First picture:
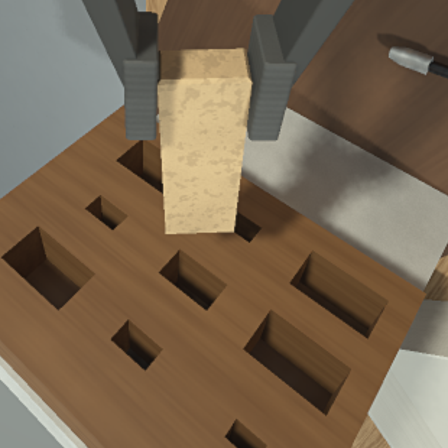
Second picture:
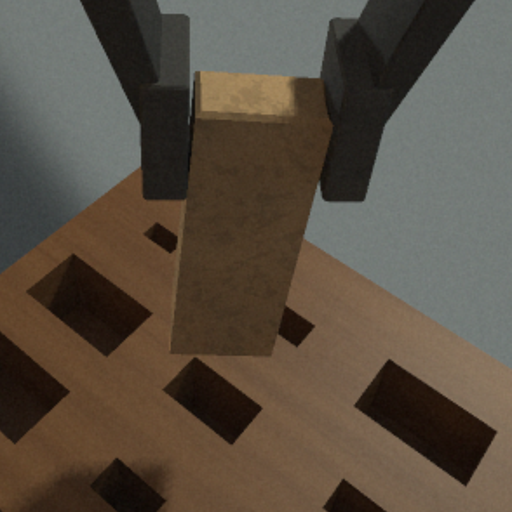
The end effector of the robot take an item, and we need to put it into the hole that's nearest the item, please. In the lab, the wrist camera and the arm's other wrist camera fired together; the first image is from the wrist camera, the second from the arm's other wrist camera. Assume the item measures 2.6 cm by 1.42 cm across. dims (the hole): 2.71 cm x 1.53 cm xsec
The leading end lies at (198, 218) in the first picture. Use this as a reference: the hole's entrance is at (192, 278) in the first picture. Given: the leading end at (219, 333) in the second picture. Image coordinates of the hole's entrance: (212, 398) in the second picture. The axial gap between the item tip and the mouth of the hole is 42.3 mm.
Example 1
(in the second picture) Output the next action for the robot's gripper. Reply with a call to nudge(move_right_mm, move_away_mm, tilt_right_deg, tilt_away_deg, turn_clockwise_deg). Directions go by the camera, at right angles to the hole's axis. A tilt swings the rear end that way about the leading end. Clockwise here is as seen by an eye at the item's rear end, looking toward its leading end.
nudge(-0.4, 3.8, -3, -2, 41)
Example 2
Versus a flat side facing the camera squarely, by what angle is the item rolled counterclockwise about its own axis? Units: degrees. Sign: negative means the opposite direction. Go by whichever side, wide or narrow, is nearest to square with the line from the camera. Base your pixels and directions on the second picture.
10.5
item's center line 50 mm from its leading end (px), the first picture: (201, 135)
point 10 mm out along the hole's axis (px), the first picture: (194, 267)
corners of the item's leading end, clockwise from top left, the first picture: (168, 205), (227, 203), (230, 230), (168, 233)
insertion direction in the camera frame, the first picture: [-0.05, 0.71, 0.70]
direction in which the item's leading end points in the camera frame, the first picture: [0.00, 0.69, 0.72]
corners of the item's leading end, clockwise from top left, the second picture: (174, 313), (263, 315), (266, 355), (173, 352)
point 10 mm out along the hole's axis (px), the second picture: (213, 382)
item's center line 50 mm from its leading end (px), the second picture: (243, 204)
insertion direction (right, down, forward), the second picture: [-0.06, 0.72, 0.69]
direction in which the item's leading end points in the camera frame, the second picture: [-0.11, 0.73, 0.67]
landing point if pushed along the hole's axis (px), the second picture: (212, 410)
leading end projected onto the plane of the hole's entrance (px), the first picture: (192, 270)
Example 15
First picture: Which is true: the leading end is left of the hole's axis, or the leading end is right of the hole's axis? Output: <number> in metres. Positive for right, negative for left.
-0.0006
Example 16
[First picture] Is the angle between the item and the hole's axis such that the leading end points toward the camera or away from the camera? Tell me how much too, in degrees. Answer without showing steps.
away, 1.9°
